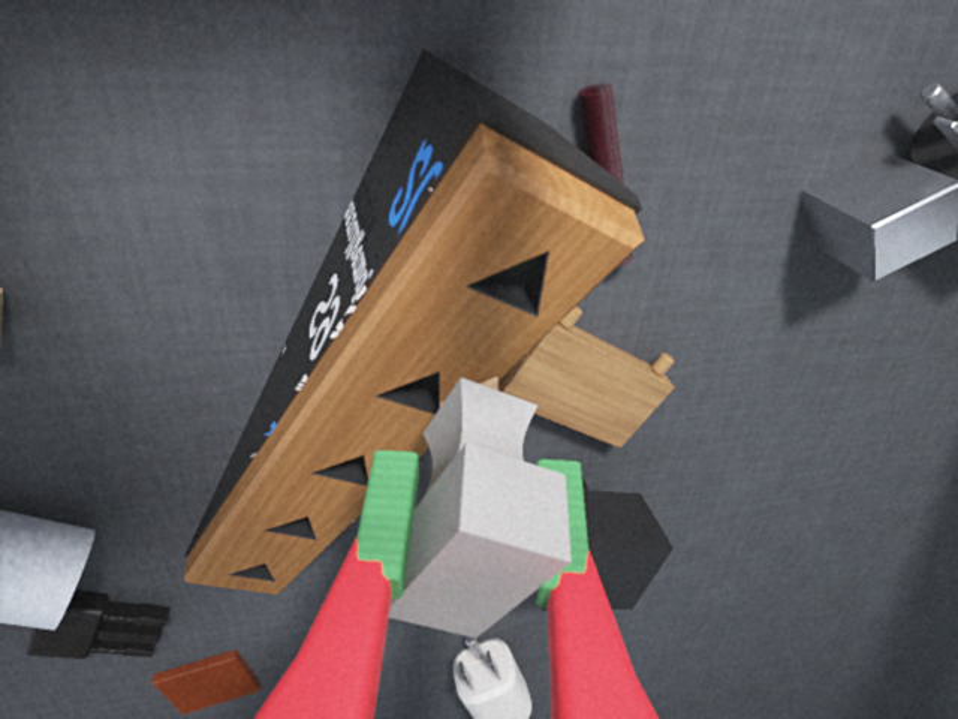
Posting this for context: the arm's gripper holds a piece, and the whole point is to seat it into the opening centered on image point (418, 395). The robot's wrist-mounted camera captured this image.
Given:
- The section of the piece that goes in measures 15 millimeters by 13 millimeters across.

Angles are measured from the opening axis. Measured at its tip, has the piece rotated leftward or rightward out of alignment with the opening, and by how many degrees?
Rightward, 6°

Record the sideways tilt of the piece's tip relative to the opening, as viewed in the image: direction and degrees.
Right, 6°

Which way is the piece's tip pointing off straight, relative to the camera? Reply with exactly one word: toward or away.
away

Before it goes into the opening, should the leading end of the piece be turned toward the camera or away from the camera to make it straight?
toward

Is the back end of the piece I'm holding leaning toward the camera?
Yes.

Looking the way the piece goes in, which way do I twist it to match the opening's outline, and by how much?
Clockwise, 7°

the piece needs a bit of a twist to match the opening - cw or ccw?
cw

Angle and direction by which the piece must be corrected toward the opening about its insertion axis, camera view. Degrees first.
7° clockwise

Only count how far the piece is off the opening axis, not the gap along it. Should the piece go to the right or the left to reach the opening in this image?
The left

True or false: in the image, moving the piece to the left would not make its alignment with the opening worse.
True

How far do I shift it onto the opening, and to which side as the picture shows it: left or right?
14 mm to the left
